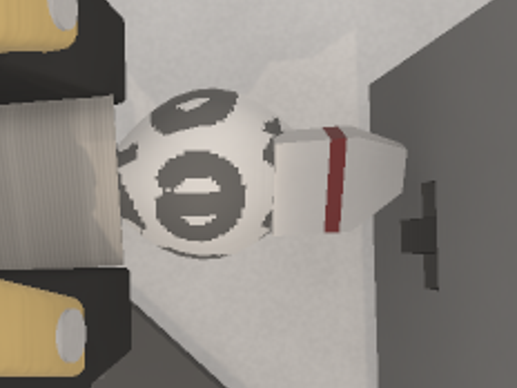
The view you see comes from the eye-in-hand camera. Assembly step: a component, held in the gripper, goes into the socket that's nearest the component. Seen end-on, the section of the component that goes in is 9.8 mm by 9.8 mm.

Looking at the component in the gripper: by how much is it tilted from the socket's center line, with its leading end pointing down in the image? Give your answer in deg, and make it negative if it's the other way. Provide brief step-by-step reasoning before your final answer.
Leading end at (397, 162)
30 mm back along its center line: (98, 184)
If it were straight, that would be at (98, 179)
The difference has a component of 5.3 px down in the image
At about 9.45 px/mm, that's 5.3 / 9.45 = 0.6 mm
Its rear end leans asin(0.6 / 30) = 1° that way, so its leading end points up in the image
So: -1
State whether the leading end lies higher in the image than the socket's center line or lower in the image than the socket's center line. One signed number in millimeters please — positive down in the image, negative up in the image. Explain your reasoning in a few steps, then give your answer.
Leading end at (397, 162), socket at (417, 236)
Gap along the axis ≈ 1.1 mm
Pushed straight in, it lands at (408, 162)
Its miss has a component of 74.5 px up in the image
Scale that way ≈ 10.08 px/mm
Offset = 74.5 / 10.08 = 7.4 mm
So: -7.4
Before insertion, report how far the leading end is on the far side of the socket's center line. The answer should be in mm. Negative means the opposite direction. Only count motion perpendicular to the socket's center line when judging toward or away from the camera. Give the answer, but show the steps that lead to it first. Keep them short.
Leading end at (397, 162), socket at (417, 236)
Gap along the axis ≈ 1.1 mm
Pushed straight in, it lands at (408, 162)
Its miss has a component of 7.7 px away from the camera
Scale that way ≈ 3.45 px/mm
Offset = 7.7 / 3.45 = 2.2 mm
So: 2.2
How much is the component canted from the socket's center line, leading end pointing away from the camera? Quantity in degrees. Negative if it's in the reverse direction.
1
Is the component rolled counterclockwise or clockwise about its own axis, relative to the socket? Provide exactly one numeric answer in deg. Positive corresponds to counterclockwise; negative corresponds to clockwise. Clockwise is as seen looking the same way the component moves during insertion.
-27
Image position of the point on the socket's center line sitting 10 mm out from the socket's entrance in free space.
(311, 240)
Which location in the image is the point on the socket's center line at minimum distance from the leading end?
(405, 236)
